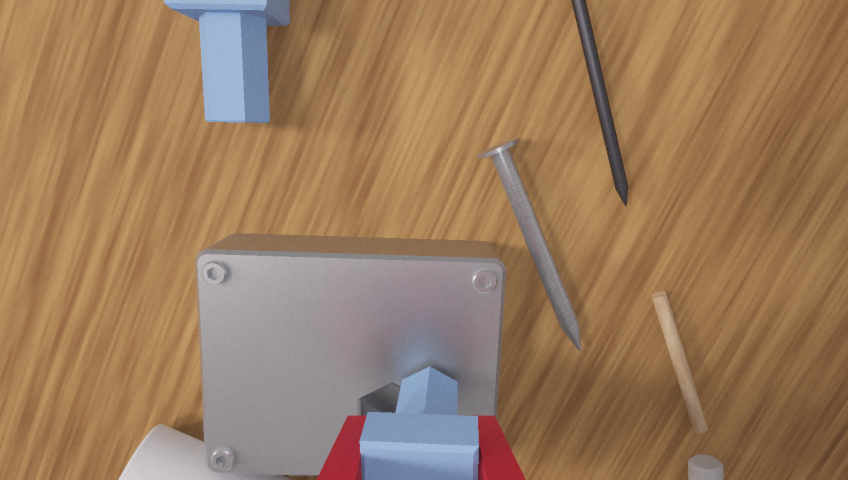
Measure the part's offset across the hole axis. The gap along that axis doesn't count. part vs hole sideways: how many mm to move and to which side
9.8 mm, left

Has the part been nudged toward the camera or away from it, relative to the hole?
Toward it

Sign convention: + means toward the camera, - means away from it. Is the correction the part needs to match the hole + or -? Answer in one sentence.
The correction is -.

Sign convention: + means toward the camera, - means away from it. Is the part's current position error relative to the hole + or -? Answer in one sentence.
The error is +.

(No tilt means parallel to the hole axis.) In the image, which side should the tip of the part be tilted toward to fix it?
Left

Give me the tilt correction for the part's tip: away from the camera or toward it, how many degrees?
Away from the camera, 6°

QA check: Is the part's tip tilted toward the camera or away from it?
The tip is tilted 6° toward the camera.

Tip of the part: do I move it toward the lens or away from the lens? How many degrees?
Away from the lens, 6°

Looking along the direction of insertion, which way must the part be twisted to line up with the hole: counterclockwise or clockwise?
clockwise
